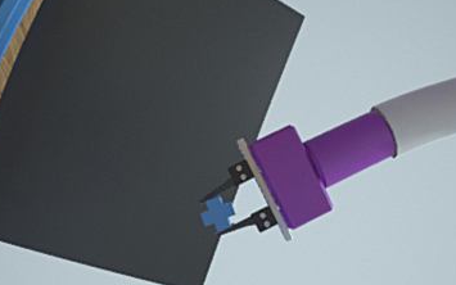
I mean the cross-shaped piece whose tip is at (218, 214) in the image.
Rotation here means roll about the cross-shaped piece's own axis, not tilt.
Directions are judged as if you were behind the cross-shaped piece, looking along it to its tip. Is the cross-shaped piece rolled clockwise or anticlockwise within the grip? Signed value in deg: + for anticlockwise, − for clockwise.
5
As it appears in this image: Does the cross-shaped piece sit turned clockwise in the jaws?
yes
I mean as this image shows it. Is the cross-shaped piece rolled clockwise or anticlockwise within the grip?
clockwise
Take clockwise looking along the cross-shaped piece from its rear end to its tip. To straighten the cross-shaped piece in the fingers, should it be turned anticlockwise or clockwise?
clockwise
